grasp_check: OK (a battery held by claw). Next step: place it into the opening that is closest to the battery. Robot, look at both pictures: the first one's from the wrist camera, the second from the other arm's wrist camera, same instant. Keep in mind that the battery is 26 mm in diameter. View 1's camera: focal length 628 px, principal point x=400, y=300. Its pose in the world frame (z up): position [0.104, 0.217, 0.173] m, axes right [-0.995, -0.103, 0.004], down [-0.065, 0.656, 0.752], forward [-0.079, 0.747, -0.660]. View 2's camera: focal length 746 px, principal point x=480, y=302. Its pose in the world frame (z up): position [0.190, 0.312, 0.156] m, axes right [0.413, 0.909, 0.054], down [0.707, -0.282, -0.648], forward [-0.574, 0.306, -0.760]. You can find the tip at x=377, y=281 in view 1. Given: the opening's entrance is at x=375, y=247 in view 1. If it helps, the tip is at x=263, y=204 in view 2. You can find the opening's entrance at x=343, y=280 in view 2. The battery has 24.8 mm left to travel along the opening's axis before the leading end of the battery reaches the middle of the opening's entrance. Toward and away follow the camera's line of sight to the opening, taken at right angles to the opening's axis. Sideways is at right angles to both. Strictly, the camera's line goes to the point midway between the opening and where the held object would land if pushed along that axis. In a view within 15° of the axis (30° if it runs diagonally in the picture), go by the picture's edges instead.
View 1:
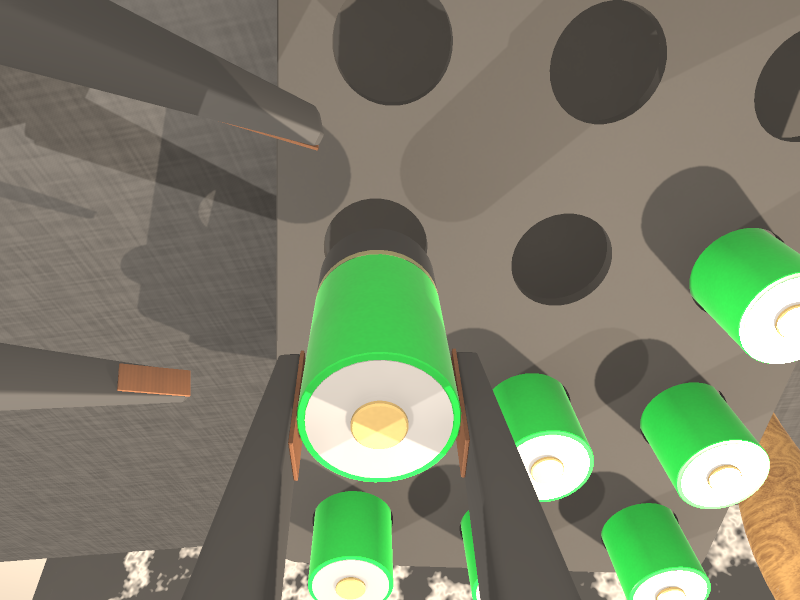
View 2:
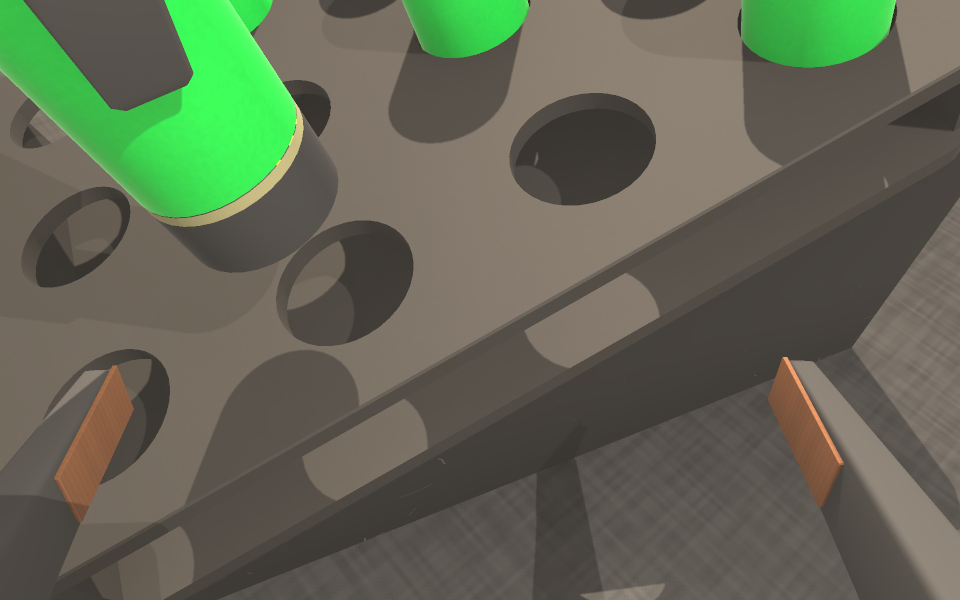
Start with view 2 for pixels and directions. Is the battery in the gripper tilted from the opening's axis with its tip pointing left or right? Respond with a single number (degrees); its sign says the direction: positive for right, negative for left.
0
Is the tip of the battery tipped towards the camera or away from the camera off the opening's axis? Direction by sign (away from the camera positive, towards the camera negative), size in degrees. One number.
0
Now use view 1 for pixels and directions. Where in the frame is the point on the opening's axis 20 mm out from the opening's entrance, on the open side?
x=376, y=281
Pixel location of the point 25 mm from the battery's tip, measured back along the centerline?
x=378, y=339
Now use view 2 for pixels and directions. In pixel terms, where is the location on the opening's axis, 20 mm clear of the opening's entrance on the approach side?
x=292, y=214
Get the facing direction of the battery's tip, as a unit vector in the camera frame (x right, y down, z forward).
[0.27, 0.51, 0.82]
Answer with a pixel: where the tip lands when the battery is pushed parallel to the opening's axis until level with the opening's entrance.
x=331, y=287
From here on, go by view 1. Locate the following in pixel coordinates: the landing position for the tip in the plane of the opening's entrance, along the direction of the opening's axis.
x=376, y=238
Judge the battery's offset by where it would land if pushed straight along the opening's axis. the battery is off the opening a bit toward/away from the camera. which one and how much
toward, 2.6 mm
